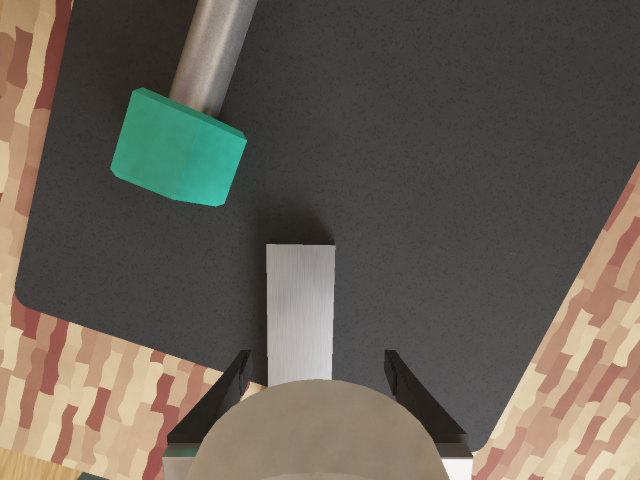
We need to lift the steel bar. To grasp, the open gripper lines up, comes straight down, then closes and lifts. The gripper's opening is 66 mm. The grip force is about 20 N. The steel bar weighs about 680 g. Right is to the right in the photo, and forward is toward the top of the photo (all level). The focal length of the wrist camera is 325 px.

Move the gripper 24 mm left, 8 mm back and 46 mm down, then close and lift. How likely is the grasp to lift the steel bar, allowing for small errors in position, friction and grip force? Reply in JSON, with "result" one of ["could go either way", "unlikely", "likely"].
{"result": "could go either way"}
